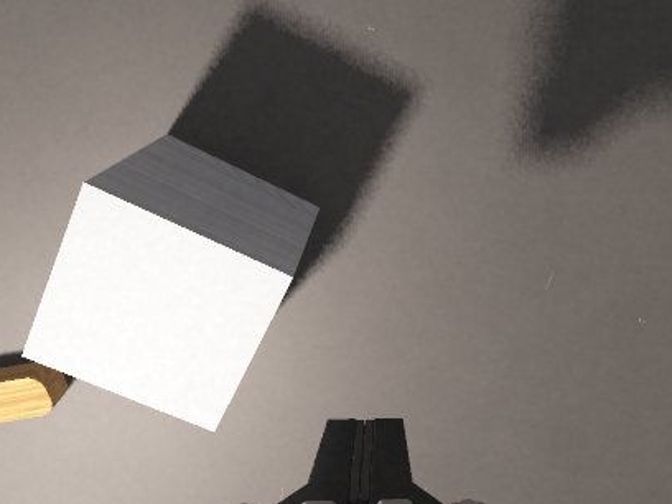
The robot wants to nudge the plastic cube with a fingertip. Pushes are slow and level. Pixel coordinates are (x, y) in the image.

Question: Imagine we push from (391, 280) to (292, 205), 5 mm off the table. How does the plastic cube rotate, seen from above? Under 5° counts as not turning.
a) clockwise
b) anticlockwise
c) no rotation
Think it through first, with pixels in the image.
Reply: In the image, it goes mostly left.
The center of mass is at (188, 272). Projected to the push's height, it's at (211, 243).
The push's line passes above the center of mass.
Pushing left, above the center of mass, turns it counterclockwise.
Answer: b
